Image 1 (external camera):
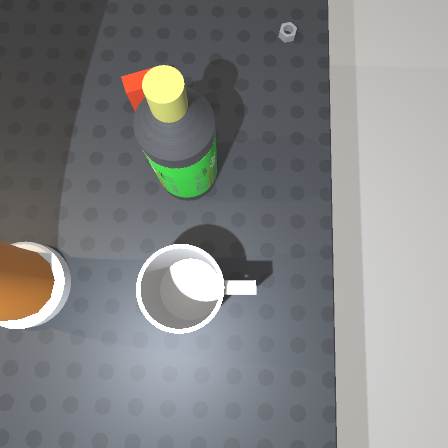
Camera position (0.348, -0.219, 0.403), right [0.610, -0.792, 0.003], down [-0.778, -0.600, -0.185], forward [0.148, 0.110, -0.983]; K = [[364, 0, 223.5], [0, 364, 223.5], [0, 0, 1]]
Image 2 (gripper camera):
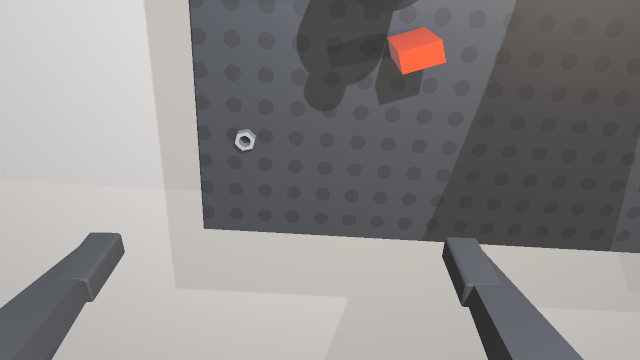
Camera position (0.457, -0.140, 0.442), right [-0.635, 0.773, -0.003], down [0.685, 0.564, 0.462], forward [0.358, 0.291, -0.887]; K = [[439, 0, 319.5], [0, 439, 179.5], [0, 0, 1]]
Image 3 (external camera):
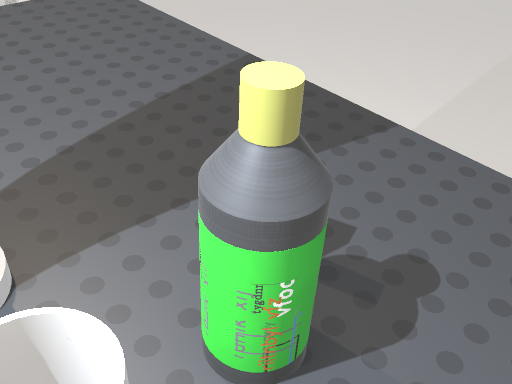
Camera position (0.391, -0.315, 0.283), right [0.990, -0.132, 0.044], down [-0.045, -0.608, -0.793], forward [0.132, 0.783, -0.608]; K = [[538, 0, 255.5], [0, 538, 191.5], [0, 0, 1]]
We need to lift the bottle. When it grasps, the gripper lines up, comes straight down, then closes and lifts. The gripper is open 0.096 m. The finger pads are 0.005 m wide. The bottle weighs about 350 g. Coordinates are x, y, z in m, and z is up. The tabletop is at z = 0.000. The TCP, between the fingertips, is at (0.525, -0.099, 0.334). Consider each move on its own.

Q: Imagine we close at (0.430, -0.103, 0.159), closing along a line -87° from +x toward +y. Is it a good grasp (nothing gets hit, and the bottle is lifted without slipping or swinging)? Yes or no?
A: Yes

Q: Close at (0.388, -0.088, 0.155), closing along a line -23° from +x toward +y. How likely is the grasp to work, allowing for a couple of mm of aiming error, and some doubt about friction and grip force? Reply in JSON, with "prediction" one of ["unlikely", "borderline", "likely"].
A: {"prediction": "unlikely"}

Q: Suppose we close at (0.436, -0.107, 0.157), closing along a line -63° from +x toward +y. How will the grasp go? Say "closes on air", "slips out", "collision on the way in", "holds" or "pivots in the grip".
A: holds

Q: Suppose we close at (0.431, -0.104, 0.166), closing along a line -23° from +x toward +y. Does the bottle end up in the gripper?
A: Yes.

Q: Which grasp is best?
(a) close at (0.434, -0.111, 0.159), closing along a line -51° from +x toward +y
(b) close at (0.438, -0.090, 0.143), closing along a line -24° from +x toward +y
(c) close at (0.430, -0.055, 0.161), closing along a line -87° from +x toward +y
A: (a)

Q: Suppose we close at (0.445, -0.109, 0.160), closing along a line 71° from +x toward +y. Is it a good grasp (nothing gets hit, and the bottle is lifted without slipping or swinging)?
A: No

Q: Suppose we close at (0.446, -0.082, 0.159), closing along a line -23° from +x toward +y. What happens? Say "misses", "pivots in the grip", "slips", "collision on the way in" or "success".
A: misses

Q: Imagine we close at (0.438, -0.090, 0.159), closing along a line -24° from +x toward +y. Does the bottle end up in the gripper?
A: No.

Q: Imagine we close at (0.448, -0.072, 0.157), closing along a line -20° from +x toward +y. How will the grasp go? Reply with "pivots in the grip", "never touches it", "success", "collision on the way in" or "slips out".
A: never touches it
